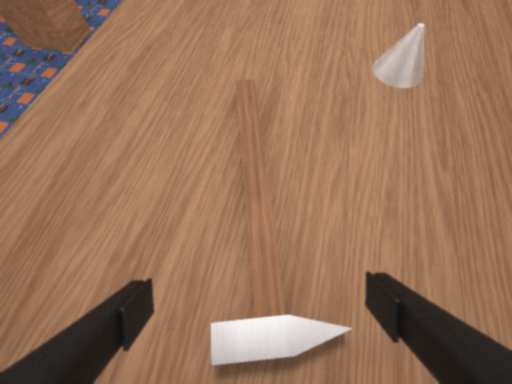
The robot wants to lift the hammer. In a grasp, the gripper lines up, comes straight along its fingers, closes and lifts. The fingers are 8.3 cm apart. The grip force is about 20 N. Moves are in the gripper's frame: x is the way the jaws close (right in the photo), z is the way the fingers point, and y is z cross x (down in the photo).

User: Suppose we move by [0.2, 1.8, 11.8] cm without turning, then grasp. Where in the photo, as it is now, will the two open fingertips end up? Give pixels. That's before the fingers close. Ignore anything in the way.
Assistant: [210, 246] and [309, 243]

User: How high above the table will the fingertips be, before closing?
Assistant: 1.0 cm

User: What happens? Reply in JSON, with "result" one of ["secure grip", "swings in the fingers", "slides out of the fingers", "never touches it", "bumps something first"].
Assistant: {"result": "secure grip"}
